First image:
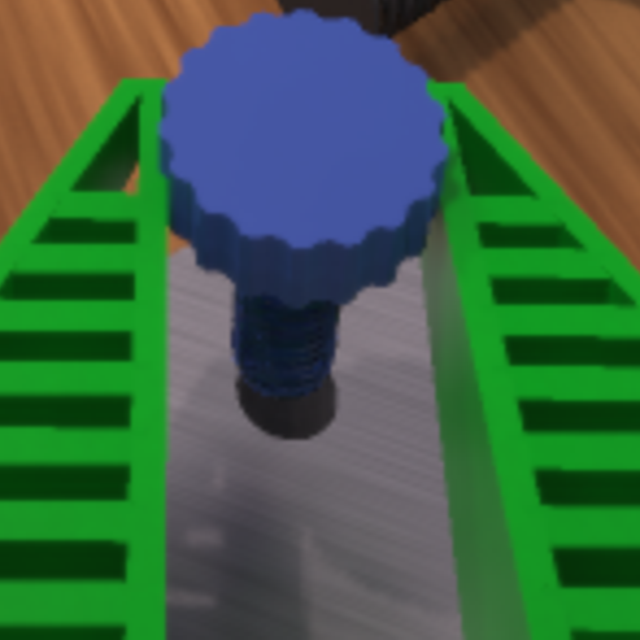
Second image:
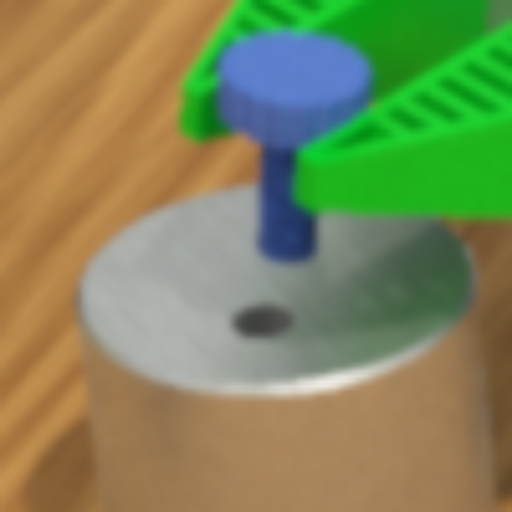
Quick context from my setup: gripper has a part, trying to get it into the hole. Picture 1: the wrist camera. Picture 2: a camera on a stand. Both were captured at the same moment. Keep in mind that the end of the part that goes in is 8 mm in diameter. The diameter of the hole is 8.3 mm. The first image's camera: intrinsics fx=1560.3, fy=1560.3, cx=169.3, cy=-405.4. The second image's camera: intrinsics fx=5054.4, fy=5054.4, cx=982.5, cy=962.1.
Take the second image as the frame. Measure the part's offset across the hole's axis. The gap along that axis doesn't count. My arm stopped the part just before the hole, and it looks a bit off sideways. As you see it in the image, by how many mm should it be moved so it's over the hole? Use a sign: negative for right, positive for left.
+4.1 mm
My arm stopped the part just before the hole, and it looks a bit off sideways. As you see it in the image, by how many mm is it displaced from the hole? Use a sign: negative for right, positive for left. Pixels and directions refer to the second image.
-4.1 mm
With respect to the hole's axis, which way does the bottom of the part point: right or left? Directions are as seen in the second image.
Left
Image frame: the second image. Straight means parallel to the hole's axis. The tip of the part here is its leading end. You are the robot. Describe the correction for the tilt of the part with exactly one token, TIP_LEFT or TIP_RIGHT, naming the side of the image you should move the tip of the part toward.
TIP_RIGHT
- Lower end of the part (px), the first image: (282, 350)
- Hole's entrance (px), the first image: (287, 391)
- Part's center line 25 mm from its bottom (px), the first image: (301, 136)
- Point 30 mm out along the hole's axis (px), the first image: (346, 125)
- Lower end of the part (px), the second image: (286, 250)
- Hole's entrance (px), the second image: (262, 321)
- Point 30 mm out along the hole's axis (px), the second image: (240, 118)
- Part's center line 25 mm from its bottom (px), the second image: (294, 79)
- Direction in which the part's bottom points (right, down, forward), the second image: [-0.12, 0.77, 0.62]
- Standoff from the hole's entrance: 9.9 mm
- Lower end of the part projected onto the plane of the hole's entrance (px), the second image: (293, 315)
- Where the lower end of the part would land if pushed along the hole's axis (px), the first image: (265, 432)
